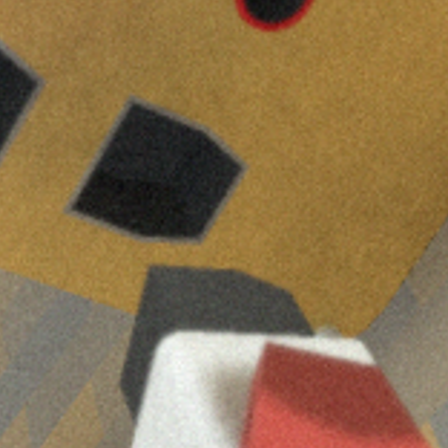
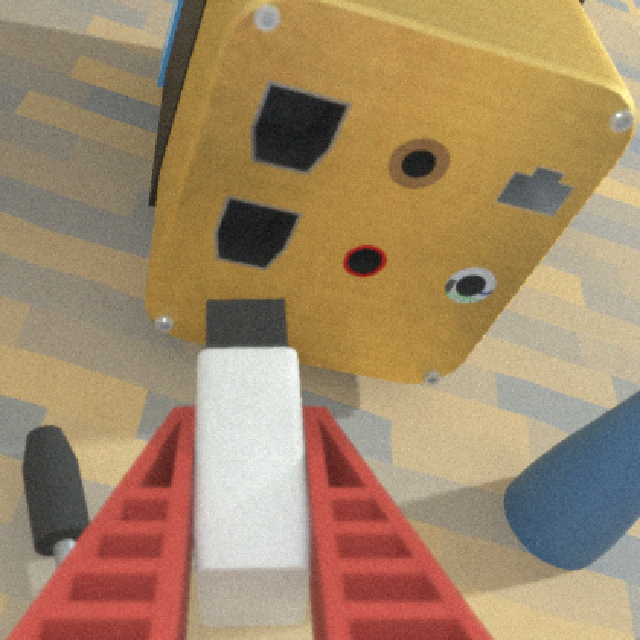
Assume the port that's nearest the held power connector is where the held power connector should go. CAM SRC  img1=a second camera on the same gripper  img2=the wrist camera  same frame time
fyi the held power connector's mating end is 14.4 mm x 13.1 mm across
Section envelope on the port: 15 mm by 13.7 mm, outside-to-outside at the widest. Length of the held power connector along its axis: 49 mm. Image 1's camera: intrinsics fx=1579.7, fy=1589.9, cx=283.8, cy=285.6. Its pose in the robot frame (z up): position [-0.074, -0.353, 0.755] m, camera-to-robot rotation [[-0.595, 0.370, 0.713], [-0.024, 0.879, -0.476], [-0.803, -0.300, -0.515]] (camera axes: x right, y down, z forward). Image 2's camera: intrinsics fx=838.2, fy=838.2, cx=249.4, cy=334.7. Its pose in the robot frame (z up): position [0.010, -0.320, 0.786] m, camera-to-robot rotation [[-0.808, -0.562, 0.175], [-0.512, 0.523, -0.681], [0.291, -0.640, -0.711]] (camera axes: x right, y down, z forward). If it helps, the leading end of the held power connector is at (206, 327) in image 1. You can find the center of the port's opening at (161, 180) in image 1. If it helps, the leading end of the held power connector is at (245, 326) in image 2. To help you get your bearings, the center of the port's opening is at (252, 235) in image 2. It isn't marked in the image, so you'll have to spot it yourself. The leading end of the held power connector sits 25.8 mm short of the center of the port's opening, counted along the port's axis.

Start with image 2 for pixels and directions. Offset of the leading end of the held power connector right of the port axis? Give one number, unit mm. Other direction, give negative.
-1

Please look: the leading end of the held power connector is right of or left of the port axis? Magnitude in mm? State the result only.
Left, 1 mm

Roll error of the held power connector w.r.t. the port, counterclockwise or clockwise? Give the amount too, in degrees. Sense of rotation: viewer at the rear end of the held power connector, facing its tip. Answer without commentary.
Counterclockwise, 17 deg

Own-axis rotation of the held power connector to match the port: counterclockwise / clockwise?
Clockwise

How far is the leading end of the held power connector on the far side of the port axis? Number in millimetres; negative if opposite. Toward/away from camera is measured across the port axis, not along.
-2

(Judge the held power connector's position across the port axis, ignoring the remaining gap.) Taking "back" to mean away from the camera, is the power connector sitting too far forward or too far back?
too far forward

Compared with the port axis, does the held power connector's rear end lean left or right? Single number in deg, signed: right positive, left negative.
1

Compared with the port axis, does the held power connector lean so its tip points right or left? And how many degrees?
Left, 1 deg
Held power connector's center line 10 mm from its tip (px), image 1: (237, 389)
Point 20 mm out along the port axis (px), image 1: (211, 283)
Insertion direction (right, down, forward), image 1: [-0.30, -0.54, 0.78]
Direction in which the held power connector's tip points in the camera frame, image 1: [-0.31, -0.53, 0.79]
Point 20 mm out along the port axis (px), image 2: (253, 309)
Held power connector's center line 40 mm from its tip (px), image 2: (251, 537)
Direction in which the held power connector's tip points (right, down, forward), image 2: [-0.02, -0.75, 0.66]
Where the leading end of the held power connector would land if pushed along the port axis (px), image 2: (246, 228)
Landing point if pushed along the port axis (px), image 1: (143, 189)

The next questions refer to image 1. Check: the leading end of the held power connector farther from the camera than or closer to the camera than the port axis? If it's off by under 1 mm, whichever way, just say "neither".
neither
